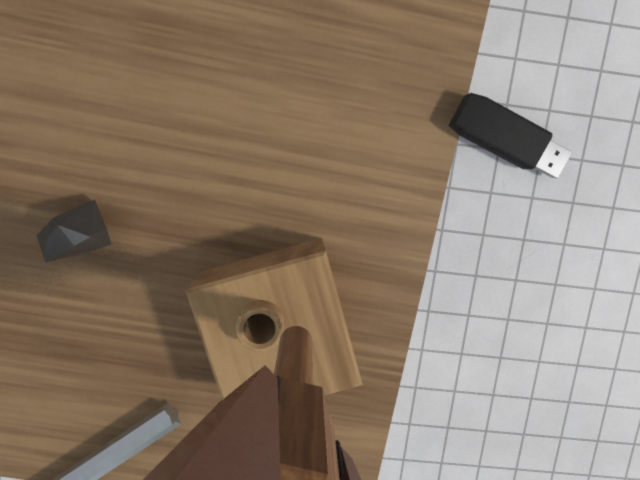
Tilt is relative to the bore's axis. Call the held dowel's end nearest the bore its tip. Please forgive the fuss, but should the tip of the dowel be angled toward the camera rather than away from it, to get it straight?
Yes

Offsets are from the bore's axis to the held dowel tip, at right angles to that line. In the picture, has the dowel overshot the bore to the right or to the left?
It has overshot to the right.
